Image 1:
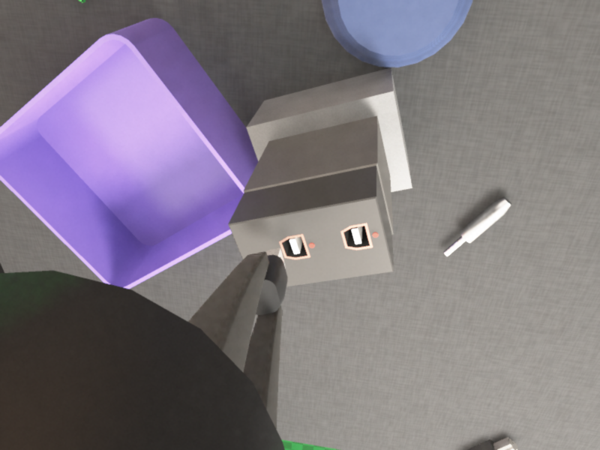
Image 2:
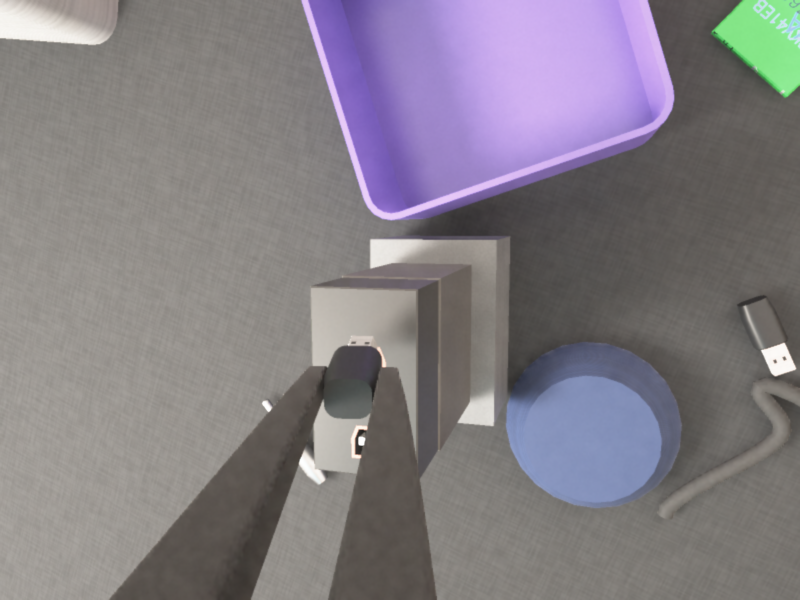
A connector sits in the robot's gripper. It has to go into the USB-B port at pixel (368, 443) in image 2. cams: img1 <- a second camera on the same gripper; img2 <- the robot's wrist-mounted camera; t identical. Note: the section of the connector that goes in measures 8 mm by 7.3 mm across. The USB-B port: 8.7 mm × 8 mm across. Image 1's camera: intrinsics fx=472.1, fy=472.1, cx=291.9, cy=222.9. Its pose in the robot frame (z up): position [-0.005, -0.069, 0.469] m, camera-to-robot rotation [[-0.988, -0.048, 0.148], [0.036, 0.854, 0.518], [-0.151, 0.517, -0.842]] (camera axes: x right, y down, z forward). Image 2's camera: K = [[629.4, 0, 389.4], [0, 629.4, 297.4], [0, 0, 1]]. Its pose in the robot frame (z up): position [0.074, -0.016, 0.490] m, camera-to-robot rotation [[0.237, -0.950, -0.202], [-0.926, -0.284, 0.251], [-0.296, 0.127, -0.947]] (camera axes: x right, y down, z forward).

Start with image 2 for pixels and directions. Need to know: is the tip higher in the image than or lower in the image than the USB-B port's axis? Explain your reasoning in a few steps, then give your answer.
Tip at (362, 348), USB-B port at (368, 443)
Gap along the axis ≈ 8.1 mm
Pushed straight in, it lands at (372, 342)
Its miss has a component of 101.0 px toward the top of the picture
Scale that way ≈ 3.42 px/mm
Offset = 101.0 / 3.42 = 29.5 mm
Final answer: Higher
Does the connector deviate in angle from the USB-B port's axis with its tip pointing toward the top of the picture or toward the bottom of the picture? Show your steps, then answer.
Tip at (362, 348)
30 mm back along its center line: (348, 396)
If it were straight, that would be at (317, 375)
The difference has a component of 19.7 px toward the bottom of the picture
At about 4.36 px/mm, that's 19.7 / 4.36 = 4.5 mm
Its rear end leans asin(4.5 / 30) = 9° that way, so its tip points toward the top of the picture
Final answer: Up
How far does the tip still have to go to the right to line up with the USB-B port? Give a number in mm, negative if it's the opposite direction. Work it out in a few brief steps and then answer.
Tip at (362, 348), USB-B port at (368, 443)
Gap along the axis ≈ 8.1 mm
Pushed straight in, it lands at (372, 342)
Its miss has a component of 4.5 px to the right
Scale that way ≈ 3.35 px/mm
Offset = 4.5 / 3.35 = 1.3 mm
Final answer: -1.3
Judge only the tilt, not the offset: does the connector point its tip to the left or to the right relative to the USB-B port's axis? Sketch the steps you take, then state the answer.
Tip at (362, 348)
30 mm back along its center line: (348, 396)
If it were straight, that would be at (317, 375)
The difference has a component of 28.7 px to the right
At about 4.18 px/mm, that's 28.7 / 4.18 = 6.9 mm
Its rear end leans asin(6.9 / 30) = 13° that way, so its tip points to the left
Final answer: Left
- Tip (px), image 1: (273, 259)
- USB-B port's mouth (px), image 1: (356, 237)
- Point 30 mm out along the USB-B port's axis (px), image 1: (352, 291)
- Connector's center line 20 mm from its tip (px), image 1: (266, 282)
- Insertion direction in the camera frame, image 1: [0.15, -0.52, 0.84]
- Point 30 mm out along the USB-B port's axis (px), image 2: (328, 485)
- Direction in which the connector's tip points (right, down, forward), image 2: [0.07, -0.28, 0.96]
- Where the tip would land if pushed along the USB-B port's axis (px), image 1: (277, 247)
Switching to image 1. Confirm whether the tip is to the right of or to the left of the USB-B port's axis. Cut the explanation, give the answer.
Left
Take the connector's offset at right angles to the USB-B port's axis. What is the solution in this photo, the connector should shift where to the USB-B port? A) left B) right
B
